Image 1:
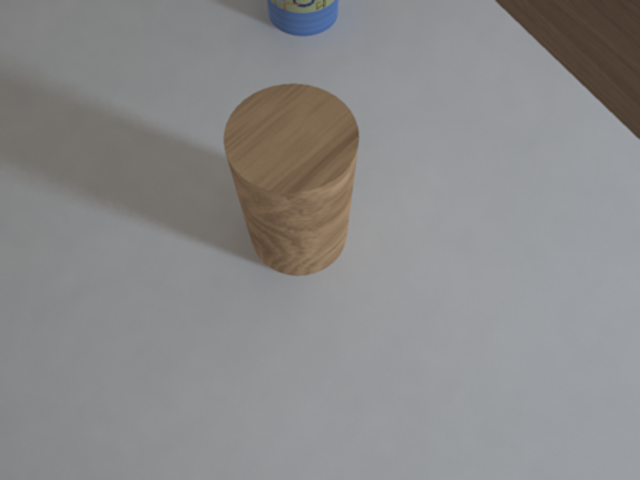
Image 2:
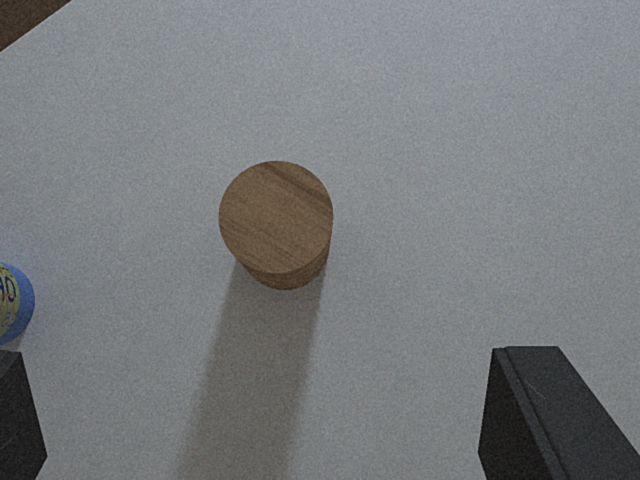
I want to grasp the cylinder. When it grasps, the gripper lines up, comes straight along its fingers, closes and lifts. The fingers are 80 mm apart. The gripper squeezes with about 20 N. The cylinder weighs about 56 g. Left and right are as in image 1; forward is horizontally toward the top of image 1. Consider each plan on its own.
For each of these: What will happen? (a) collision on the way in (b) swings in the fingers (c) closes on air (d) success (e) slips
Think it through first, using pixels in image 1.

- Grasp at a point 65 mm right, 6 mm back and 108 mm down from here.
Open fingertips: [290, 251] and [339, 49]
Their height above the table: 64 mm
Way in: clear.
The fingers overlap it by 11 mm from their tips.
Width at the pads: 42 mm
Once gripped, the pads press on it head-on.
Weight: about 56 g
Center of mass: [295, 190]
The pads can hold that.
Answer: d

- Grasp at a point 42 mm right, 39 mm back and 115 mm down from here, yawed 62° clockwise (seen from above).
Open fingertips: [106, 278] and [366, 211]
Their height above the table: 56 mm
Way in: a finger hits the cylinder at [359, 137].
Answer: a

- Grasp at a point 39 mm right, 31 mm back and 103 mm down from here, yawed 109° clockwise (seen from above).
Open fingertips: [116, 140] and [348, 262]
Their height above the table: 69 mm
Way in: clear.
The fingers overlap it by 5 mm from their tips.
They meet a corner or a slope.
That's too steep for friction to hold.
Answer: e
